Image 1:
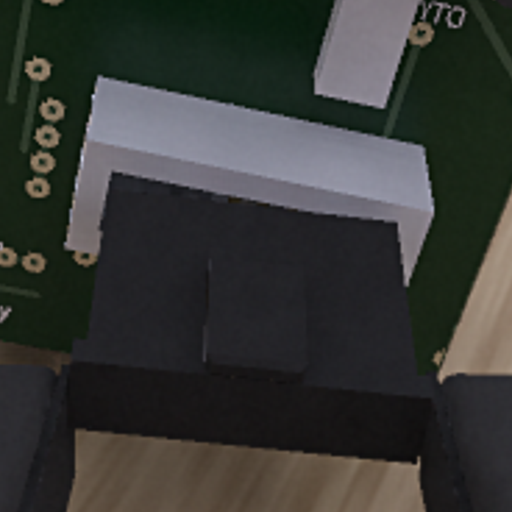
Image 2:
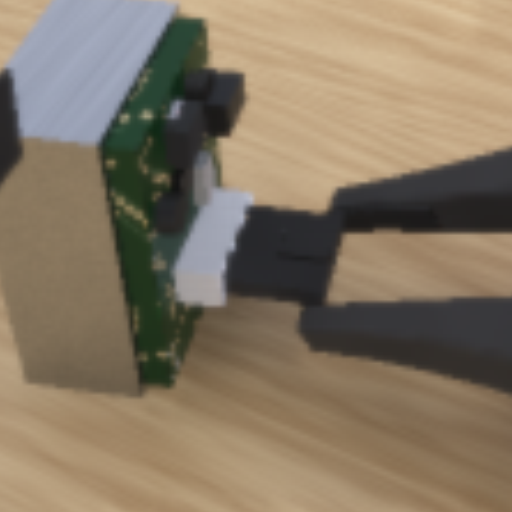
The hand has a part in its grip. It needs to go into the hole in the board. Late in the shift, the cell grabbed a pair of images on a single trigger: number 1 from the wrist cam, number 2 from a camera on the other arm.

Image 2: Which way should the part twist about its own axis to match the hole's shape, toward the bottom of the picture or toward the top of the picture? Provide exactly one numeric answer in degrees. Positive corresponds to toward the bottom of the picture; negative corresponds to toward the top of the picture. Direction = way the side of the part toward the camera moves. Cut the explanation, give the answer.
-6

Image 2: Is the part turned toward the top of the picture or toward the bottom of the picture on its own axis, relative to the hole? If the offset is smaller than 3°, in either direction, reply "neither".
Down

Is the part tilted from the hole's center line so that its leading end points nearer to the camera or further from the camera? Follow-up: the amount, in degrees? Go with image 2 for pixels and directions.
0°

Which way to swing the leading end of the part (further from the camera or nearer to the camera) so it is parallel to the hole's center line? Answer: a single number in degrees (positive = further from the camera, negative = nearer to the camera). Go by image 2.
0

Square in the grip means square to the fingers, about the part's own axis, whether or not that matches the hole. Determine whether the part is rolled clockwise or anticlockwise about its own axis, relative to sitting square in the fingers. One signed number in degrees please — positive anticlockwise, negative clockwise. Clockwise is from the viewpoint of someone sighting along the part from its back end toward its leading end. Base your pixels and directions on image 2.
-7

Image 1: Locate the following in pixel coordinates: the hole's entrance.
[248, 230]

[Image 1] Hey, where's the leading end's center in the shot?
[248, 231]

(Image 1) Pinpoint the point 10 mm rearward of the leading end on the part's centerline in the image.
[248, 321]

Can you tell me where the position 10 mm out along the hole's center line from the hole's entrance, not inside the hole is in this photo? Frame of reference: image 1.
[247, 320]

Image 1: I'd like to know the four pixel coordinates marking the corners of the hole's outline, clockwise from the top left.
[111, 171], [398, 230], [377, 287], [98, 230]

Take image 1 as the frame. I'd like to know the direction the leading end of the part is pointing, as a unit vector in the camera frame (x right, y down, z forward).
[0.00, -0.62, 0.79]

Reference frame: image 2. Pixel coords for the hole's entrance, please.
[237, 248]

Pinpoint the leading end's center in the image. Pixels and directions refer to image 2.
[238, 248]

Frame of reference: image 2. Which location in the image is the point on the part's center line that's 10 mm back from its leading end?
[289, 254]

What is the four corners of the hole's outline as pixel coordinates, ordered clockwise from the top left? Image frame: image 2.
[250, 205], [251, 223], [224, 293], [222, 275]

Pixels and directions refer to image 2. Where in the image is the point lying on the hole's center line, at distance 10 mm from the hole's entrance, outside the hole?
[288, 254]

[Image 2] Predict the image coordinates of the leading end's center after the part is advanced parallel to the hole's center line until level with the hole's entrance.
[237, 248]

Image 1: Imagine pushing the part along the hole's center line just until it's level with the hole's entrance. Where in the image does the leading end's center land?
[248, 230]

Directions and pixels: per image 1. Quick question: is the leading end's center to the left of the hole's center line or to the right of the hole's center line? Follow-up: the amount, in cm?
0.00 cm
